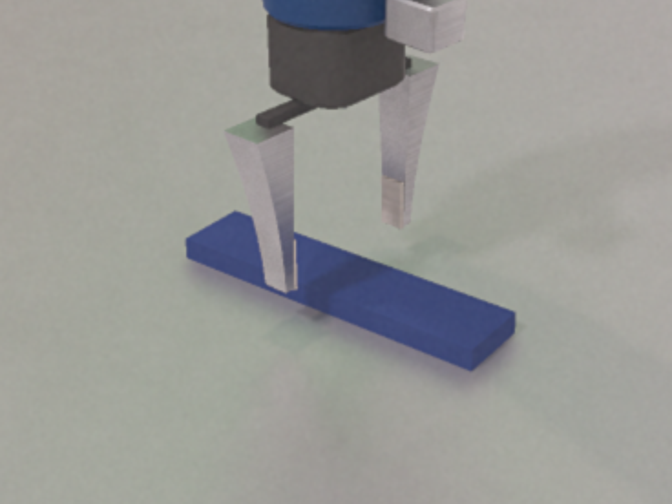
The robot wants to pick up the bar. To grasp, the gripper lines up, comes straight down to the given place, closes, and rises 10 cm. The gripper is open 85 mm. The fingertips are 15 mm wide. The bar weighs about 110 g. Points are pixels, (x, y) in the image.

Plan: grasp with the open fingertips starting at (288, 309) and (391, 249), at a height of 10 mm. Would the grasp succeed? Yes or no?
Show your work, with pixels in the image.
Way in: clear.
The fingers overlap it by 3 mm from their tips.
Width at the pads: 44 mm
Once gripped, the pads press on it about 5° from head-on.
Weight: about 110 g
Center of mass: (342, 283), 1 mm horizontally from the middle of where it's gripped
The pads can hold that.
Answer: Yes
